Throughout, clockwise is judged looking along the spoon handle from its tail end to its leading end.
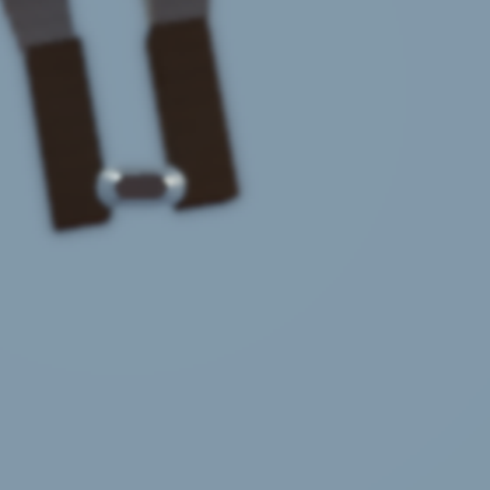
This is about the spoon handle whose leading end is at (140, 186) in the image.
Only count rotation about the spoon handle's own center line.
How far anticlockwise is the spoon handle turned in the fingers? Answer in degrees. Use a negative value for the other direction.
8.0
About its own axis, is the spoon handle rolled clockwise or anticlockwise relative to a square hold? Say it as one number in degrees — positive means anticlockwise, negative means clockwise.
8.0
